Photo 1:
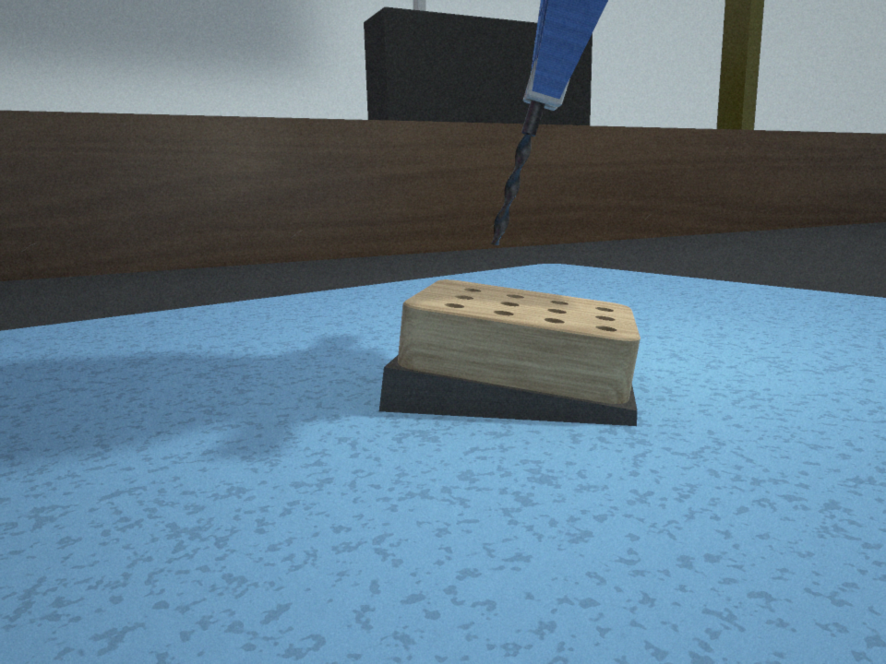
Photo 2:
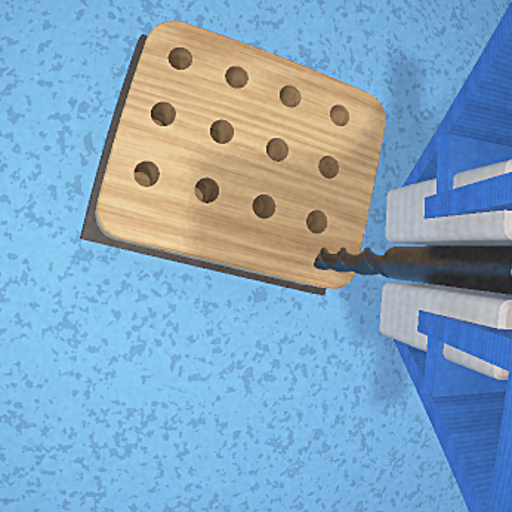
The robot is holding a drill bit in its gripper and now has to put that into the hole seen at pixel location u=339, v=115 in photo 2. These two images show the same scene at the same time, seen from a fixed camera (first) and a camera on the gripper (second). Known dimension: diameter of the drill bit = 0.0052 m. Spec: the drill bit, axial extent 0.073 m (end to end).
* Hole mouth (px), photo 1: (454, 305)
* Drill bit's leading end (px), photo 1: (494, 244)
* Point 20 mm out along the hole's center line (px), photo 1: (461, 241)
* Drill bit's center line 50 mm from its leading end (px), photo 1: (536, 105)
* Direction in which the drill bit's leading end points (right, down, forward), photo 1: [-0.28, 0.93, 0.24]
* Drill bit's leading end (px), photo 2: (321, 258)
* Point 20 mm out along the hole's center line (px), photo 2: (379, 97)
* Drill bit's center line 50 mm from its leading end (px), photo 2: (426, 264)
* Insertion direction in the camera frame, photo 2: [-0.39, -0.04, 0.92]
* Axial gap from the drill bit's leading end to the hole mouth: 16.0 mm
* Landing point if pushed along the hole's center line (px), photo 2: (293, 257)
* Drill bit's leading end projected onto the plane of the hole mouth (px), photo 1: (489, 287)

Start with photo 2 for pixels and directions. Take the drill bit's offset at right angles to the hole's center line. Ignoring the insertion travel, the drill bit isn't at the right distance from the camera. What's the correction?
Move it farther from the camera.

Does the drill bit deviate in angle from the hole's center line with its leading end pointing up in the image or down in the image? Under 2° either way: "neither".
Down

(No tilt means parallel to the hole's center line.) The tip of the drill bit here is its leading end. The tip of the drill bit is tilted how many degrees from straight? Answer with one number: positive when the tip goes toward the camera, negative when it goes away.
-9.4°

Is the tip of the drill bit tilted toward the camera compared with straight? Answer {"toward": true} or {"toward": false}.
{"toward": false}
